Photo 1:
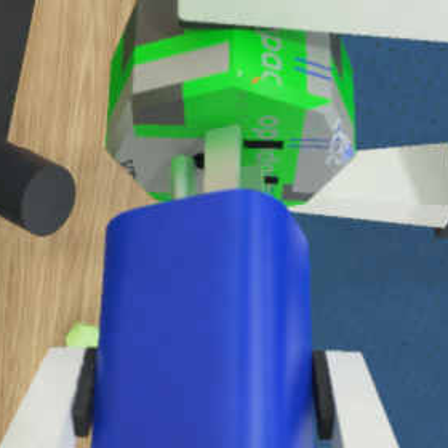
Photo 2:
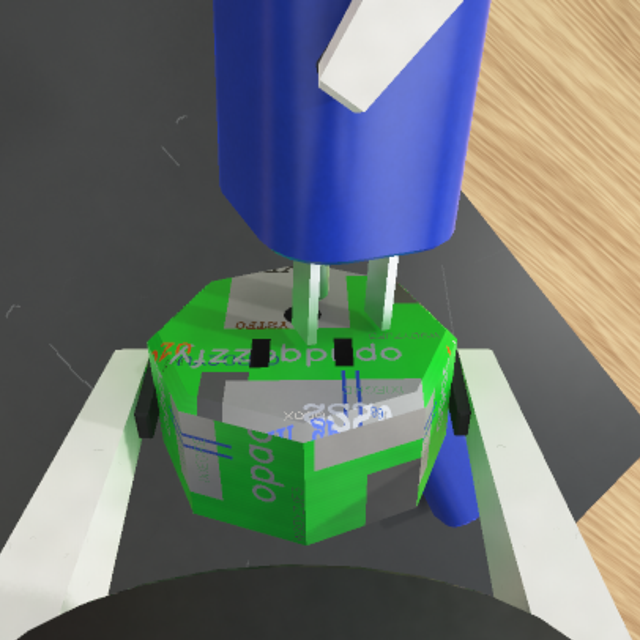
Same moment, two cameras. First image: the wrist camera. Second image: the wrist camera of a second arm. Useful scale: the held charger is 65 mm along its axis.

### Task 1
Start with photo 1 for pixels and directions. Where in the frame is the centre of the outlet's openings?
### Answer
(235, 162)

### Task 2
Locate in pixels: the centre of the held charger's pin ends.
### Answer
(211, 154)

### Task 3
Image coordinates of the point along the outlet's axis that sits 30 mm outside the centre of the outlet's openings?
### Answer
(234, 303)

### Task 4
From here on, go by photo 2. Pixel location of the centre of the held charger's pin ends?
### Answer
(327, 312)

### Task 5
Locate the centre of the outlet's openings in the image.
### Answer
(302, 334)

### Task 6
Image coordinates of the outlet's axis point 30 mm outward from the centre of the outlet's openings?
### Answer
(297, 148)

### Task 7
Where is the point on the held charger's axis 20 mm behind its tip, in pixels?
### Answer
(334, 196)

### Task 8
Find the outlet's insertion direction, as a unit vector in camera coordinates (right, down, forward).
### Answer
[-0.04, 0.80, 0.59]

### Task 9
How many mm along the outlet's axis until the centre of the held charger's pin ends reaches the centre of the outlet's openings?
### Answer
1.0 mm

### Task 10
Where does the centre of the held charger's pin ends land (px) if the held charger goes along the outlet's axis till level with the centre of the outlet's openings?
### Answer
(327, 318)

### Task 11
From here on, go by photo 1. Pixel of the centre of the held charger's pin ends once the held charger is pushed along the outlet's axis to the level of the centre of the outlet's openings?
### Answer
(211, 149)

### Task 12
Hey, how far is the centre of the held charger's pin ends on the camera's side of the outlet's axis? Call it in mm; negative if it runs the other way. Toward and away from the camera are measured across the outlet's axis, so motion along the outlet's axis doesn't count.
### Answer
4.1

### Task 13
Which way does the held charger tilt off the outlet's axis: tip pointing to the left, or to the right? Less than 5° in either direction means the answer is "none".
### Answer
none

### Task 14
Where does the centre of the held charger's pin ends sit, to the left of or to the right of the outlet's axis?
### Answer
left

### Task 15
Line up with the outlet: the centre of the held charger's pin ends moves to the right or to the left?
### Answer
right

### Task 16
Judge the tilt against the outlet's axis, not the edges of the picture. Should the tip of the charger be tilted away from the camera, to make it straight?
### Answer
No

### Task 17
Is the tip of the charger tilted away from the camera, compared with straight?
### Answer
Yes

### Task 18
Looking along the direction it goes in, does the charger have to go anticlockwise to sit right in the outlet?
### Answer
No

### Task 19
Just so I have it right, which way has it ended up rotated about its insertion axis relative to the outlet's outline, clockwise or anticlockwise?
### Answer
Anticlockwise
